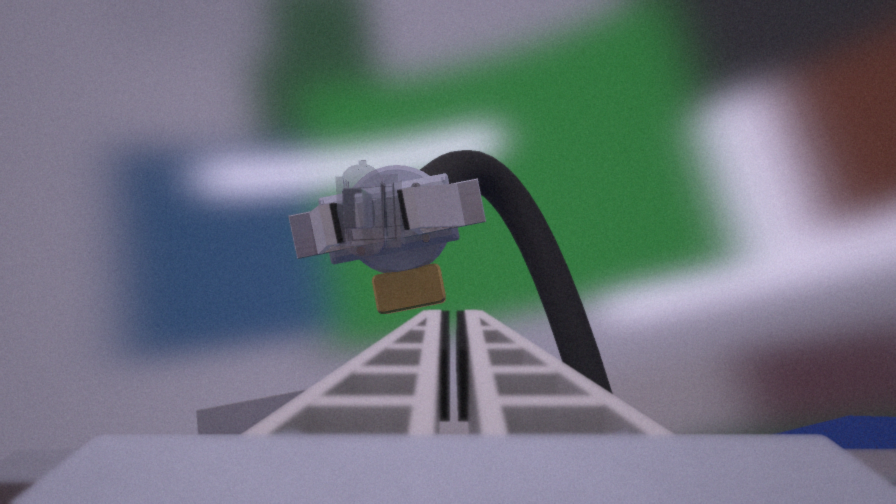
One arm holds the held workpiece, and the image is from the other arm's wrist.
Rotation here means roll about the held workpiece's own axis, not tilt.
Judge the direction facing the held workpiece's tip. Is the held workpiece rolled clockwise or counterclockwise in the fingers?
Clockwise
